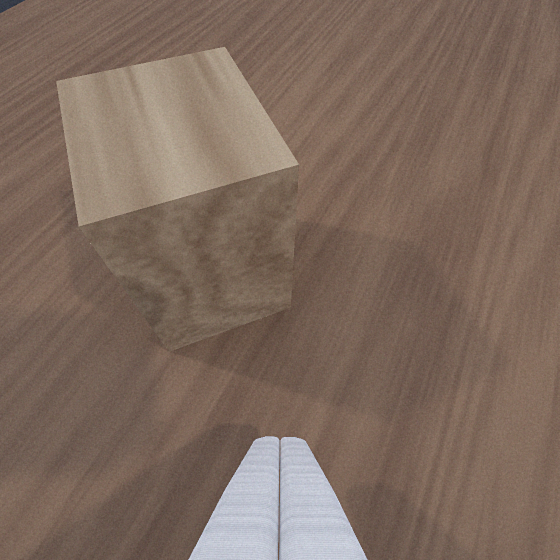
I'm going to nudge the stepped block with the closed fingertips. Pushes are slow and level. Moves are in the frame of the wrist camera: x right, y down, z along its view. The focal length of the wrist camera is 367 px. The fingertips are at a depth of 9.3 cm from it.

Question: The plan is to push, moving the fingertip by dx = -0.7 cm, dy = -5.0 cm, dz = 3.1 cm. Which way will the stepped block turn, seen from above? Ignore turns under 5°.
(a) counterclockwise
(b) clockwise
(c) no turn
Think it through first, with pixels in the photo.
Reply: The push goes from [279, 444] to [258, 255].
In the photo, it goes mostly up.
The center of mass is at [188, 201]. Projected to the push's height, it's at [191, 212].
The push's line passes right of the center of mass.
Pushing up, right of the center of mass, turns it counterclockwise.
Answer: a
